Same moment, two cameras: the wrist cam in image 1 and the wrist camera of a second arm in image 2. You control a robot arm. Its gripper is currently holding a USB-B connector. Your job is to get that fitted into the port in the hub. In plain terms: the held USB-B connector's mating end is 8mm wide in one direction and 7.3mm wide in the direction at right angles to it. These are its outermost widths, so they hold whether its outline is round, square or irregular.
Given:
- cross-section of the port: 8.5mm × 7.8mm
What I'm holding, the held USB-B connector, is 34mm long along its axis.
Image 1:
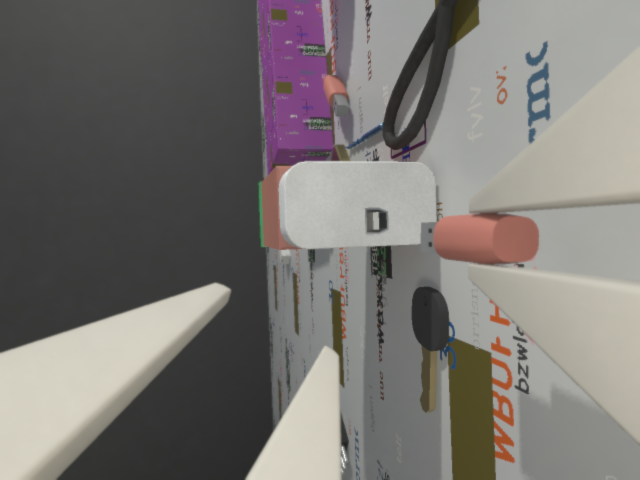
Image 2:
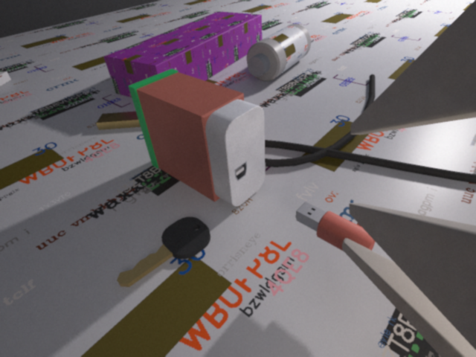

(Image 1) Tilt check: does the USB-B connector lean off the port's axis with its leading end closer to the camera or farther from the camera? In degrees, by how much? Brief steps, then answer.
If it were straight, the USB-B connector would be seen about 28° from end-on
It's seen about 28° from end-on
Its back end leans 28 - 28 = 0°
Answer: 0°
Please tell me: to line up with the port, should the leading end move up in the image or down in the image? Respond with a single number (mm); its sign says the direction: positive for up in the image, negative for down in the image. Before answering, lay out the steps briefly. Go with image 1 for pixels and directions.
Leading end at (432, 237), port at (376, 220)
Gap along the axis ≈ 42.1 mm
Pushed straight in, it lands at (377, 236)
Its miss has a component of 15.4 px down in the image
Scale that way ≈ 2.71 px/mm
Offset = 15.4 / 2.71 = 5.7 mm
Answer: 5.7
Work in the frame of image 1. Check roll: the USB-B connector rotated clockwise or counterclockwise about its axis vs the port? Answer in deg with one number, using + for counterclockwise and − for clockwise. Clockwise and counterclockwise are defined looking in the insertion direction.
-3
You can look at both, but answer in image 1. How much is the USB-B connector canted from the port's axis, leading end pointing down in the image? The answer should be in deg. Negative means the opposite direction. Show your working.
Leading end at (432, 237)
30 mm back along its center line: (502, 239)
If it were straight, that would be at (502, 239)
The difference has a component of 0.0 px down in the image
At about 4.82 px/mm, that's 0.0 / 4.82 = 0.0 mm
Its back end leans asin(0.0 / 30) = 0° that way
Answer: 0
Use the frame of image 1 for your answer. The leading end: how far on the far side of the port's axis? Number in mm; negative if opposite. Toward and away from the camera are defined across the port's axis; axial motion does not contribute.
0.0
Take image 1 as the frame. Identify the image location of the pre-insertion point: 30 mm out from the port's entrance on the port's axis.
(412, 218)
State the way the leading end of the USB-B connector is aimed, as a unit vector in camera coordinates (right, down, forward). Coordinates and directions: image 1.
[-0.23, -0.02, 0.97]
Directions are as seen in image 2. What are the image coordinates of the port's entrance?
(241, 171)
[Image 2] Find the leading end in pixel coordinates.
(300, 211)
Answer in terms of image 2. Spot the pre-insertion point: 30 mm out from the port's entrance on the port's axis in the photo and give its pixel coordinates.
(285, 194)
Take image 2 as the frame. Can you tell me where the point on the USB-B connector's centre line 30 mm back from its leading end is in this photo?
(360, 243)
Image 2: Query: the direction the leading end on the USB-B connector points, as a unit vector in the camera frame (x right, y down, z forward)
[-0.76, -0.38, 0.53]
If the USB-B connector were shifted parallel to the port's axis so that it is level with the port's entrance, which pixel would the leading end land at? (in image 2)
(234, 177)
